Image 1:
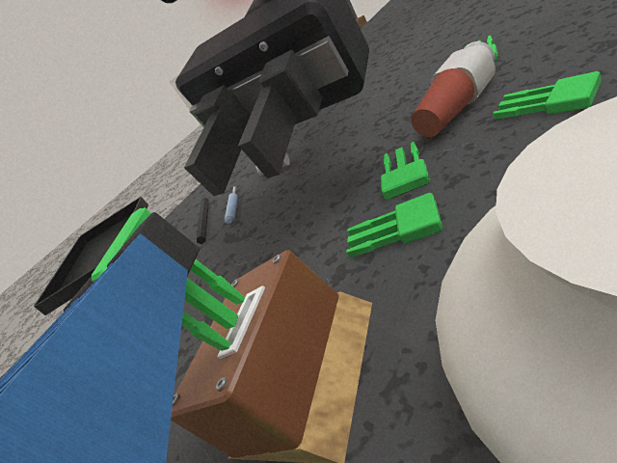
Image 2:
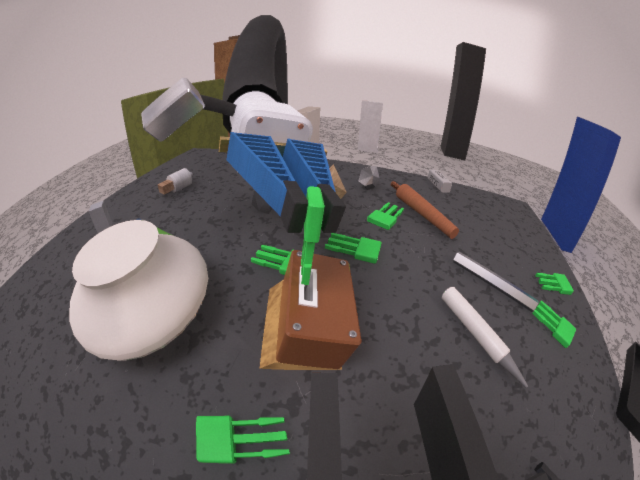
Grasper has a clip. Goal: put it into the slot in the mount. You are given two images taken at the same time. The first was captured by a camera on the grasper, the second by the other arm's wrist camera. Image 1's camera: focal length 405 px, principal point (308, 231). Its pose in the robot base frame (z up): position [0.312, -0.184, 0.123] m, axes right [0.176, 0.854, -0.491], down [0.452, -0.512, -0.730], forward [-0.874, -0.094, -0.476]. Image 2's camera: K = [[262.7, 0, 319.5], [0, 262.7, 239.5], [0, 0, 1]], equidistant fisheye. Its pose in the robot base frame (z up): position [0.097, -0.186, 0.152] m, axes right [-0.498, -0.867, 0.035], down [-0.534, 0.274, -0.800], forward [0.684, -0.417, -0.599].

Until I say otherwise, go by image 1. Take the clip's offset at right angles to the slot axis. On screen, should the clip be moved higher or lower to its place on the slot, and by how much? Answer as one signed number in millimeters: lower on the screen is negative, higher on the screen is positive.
+2.6 mm
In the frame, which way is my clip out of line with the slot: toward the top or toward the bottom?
bottom
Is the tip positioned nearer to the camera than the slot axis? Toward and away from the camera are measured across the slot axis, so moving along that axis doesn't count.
Yes
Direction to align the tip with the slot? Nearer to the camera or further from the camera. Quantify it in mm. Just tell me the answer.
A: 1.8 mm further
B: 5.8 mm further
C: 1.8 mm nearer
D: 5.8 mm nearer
B
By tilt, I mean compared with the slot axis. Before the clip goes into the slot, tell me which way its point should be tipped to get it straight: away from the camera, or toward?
Toward
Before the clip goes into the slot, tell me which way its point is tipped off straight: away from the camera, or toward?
Away
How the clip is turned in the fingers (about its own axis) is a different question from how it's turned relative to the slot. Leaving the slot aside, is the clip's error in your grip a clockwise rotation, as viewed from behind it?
Yes
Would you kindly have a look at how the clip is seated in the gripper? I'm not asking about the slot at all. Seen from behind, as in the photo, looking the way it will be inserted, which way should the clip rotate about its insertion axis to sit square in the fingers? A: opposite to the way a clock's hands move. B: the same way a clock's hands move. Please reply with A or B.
A
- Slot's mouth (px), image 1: (240, 319)
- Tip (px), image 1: (233, 323)
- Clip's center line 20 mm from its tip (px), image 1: (191, 292)
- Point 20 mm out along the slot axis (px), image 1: (199, 286)
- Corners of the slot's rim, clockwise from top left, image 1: (248, 296), (256, 292), (232, 345), (223, 348)
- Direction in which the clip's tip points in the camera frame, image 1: [0.61, 0.61, 0.51]
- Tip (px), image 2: (304, 273)
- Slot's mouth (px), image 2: (308, 284)
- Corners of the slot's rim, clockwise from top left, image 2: (304, 269), (312, 271), (313, 301), (303, 300)
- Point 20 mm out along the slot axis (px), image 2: (318, 260)
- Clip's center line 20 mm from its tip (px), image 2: (308, 244)
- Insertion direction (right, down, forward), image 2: [-0.28, 0.77, 0.57]
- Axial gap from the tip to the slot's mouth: 3.4 mm
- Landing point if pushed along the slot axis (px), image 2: (303, 277)
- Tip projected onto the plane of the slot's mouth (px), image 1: (240, 328)
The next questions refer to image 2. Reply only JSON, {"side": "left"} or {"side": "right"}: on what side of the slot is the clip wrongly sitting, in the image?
{"side": "left"}
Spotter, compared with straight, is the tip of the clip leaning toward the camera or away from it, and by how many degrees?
Toward the camera, 5°
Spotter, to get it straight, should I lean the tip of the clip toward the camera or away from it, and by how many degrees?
Away from the camera, 5°
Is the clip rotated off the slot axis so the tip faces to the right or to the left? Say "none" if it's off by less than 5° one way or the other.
Right
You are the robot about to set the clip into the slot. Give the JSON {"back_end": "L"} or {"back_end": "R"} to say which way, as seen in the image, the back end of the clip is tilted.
{"back_end": "L"}
